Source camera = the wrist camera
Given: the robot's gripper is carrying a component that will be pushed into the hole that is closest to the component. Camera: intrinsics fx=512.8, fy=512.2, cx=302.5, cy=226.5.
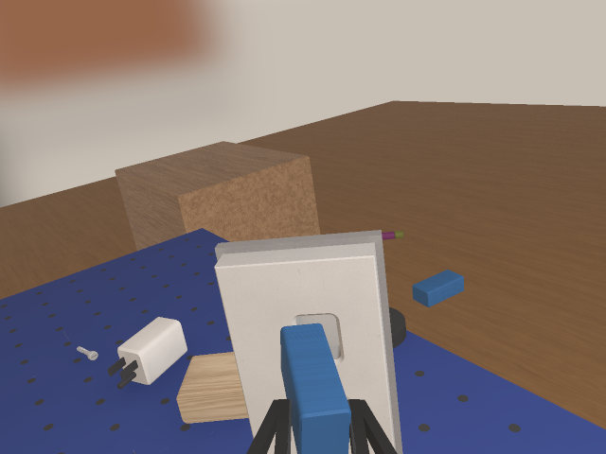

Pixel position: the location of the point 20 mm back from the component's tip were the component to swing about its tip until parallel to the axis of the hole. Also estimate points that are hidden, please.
(292, 382)
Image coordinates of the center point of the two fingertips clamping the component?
(319, 405)
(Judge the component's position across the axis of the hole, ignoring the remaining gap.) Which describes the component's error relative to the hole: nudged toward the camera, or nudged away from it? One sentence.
It's nudged toward the camera.
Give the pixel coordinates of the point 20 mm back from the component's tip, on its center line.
(311, 385)
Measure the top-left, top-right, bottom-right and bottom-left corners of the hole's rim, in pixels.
(294, 318), (335, 316), (341, 361), (302, 362)
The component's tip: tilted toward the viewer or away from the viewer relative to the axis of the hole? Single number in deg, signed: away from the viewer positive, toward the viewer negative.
-1
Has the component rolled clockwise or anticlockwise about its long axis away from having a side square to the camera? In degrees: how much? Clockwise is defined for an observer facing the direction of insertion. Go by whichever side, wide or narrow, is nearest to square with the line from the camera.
12° clockwise
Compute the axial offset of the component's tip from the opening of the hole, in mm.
23.0
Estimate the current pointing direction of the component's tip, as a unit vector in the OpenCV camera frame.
[-0.17, -0.44, 0.88]
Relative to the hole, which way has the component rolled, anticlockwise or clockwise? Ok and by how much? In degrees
9° clockwise
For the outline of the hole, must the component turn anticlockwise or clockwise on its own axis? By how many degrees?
9° anticlockwise
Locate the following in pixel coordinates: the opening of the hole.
(318, 340)
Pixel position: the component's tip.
(301, 346)
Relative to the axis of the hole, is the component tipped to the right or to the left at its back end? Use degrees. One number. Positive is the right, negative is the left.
18
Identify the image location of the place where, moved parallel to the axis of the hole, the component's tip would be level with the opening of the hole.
(308, 313)
